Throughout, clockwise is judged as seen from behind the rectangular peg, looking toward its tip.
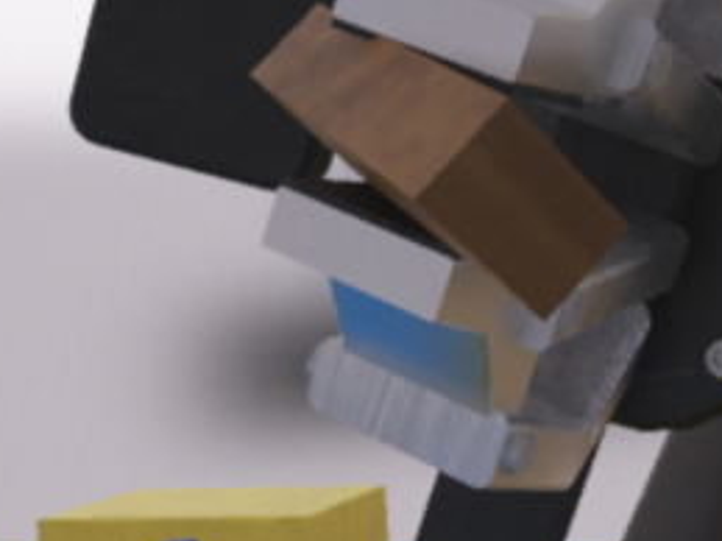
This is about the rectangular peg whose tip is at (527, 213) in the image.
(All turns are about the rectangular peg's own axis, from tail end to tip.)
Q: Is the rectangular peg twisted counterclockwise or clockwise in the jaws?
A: counterclockwise
